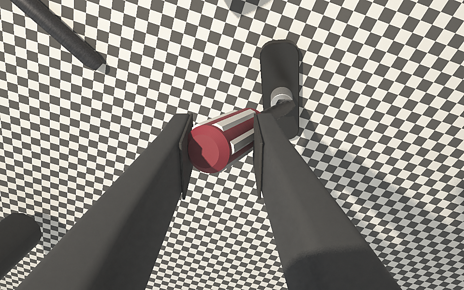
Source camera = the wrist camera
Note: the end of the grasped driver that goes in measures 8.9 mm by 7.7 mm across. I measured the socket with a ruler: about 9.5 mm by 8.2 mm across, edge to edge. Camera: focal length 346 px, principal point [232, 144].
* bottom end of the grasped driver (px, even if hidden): [289, 105]
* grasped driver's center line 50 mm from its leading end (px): [268, 116]
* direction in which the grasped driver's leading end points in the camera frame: [0.40, -0.24, 0.89]
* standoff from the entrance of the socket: 2.9 mm
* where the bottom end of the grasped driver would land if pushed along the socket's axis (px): [289, 103]
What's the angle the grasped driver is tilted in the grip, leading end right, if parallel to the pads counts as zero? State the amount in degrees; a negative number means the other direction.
23.5
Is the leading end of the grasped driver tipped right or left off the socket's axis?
right
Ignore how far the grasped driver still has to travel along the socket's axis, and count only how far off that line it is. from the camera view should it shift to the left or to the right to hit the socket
to the left
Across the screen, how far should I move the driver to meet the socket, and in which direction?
5.4 mm to the left
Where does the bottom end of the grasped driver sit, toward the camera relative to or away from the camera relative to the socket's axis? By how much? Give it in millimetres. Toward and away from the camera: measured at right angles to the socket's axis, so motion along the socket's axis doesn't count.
toward, 0.5 mm
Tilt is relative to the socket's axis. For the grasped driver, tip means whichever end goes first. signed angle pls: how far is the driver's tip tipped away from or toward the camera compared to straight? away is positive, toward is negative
+22.7°
